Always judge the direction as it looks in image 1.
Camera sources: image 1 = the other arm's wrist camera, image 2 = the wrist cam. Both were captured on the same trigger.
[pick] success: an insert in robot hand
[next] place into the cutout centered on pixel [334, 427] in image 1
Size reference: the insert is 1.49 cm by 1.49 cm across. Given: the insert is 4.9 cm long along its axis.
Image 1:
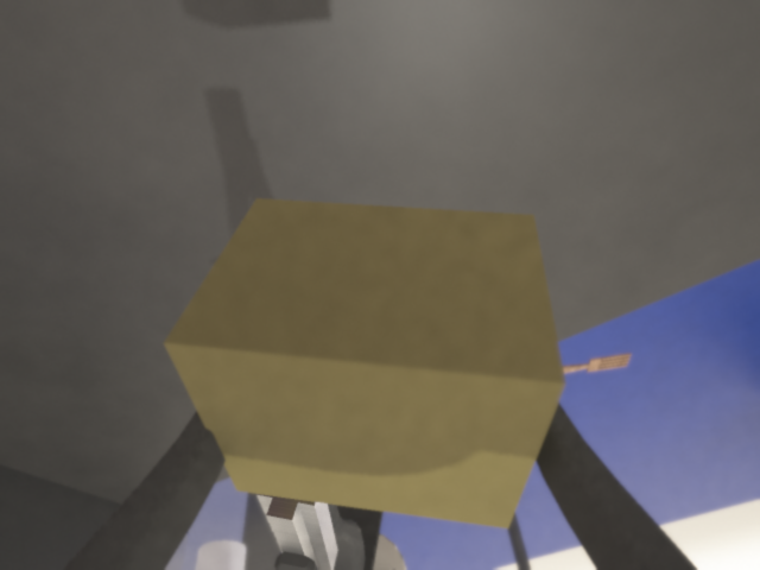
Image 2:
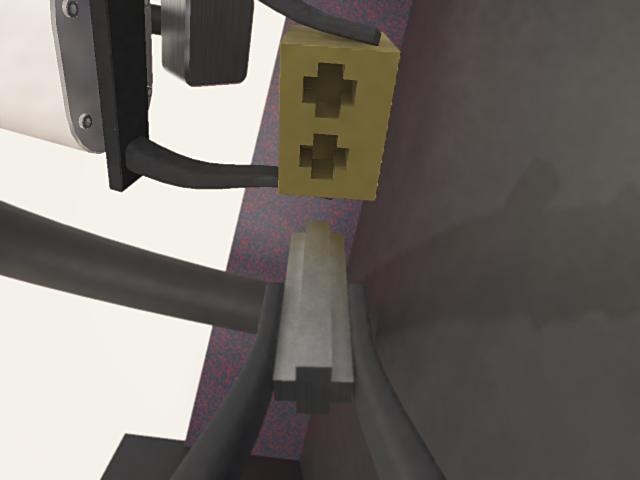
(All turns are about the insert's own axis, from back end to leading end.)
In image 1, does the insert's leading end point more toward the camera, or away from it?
toward

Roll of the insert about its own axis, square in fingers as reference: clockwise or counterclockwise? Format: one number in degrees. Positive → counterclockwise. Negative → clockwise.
0.0
